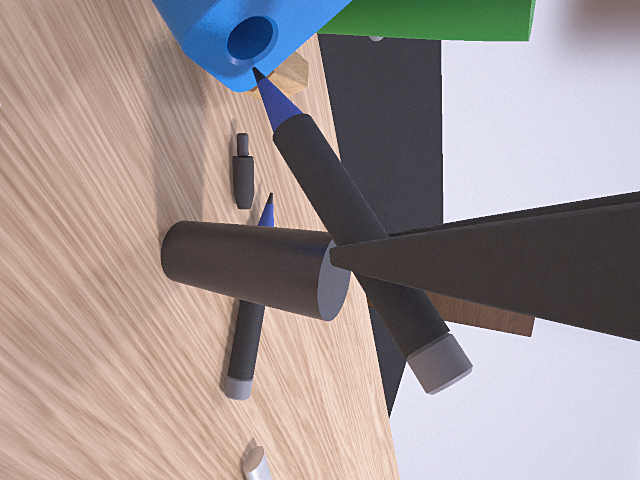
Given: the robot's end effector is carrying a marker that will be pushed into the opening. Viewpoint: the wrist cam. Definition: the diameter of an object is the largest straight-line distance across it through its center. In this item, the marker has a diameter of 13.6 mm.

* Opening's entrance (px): (252, 41)
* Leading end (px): (254, 68)
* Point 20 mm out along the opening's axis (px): (285, 89)
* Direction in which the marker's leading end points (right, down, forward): [-0.49, -0.82, 0.29]
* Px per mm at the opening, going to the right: 3.4
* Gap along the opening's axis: 1 mm
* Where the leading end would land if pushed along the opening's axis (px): (252, 66)
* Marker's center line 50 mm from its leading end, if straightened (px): (336, 191)
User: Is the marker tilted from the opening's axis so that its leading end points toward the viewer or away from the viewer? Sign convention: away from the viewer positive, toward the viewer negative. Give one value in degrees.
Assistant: -1
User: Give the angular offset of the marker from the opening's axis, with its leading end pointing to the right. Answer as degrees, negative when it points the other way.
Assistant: 1
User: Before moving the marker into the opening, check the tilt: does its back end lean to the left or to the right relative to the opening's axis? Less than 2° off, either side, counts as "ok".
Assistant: ok
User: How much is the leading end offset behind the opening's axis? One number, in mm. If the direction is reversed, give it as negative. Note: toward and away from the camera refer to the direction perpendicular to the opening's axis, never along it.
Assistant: 9
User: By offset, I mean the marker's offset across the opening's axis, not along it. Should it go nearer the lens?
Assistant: Yes
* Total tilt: 2°
